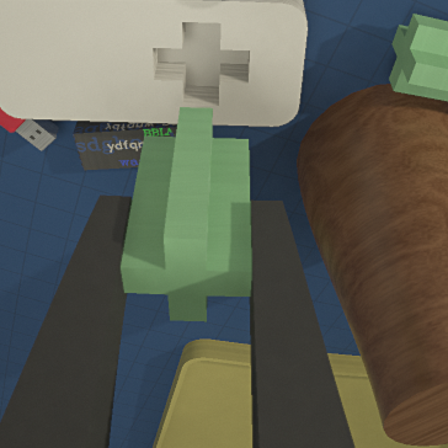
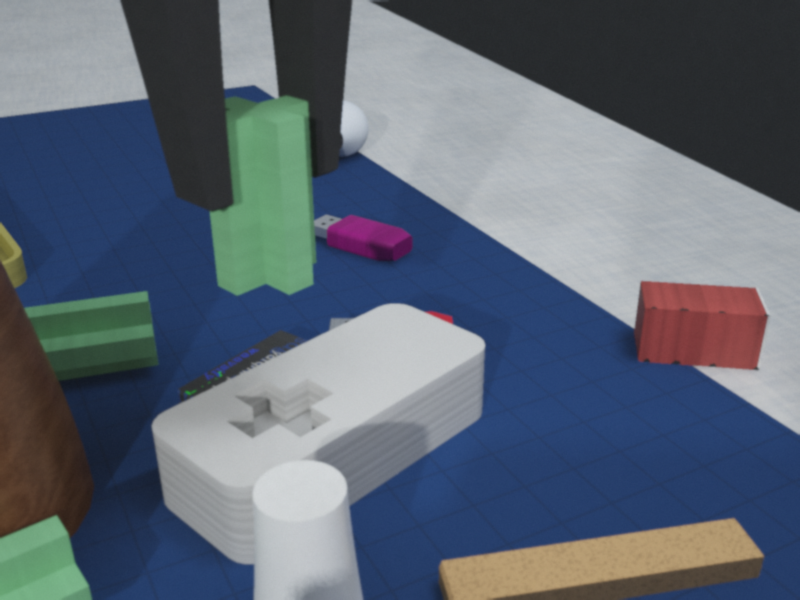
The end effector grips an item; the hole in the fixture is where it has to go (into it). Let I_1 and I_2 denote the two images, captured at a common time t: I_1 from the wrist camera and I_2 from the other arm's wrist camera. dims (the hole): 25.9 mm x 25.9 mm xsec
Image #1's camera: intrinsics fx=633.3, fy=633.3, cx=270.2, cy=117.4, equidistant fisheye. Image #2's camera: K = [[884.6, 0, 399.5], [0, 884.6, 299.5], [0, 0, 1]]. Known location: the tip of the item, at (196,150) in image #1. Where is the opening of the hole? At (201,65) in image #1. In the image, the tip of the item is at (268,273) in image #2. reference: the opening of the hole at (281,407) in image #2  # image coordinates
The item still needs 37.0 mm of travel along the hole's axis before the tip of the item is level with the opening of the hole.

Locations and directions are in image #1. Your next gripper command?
It's lined up and straight, so guide it straight in.
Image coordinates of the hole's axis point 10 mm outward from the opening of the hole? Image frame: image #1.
(199,85)
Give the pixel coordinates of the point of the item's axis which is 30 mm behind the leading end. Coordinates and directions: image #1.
(188,250)
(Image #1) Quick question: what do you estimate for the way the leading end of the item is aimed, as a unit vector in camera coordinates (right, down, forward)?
[-0.04, -0.58, 0.82]
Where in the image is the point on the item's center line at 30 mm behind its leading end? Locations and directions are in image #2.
(257,146)
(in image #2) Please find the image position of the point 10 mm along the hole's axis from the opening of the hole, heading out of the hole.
(278,372)
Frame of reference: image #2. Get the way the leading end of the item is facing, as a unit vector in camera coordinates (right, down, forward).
[0.00, 0.88, 0.47]
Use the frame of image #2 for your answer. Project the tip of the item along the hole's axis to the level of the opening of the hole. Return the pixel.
(279,409)
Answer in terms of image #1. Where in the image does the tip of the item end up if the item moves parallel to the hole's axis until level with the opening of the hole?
(204,64)
